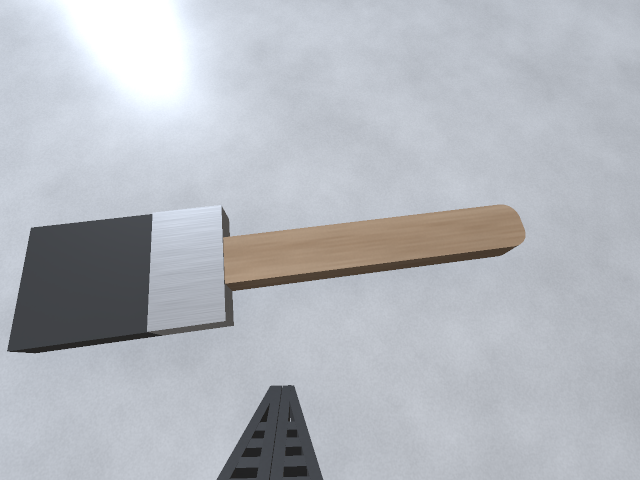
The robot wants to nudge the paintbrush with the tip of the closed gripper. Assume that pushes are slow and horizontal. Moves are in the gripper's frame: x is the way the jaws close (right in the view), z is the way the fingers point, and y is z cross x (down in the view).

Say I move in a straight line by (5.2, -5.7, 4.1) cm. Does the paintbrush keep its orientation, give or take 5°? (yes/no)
no

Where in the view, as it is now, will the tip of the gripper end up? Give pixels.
(410, 205)

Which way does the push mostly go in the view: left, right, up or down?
up

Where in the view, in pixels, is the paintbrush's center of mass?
(236, 263)

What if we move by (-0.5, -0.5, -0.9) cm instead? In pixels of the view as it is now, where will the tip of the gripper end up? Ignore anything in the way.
(262, 398)
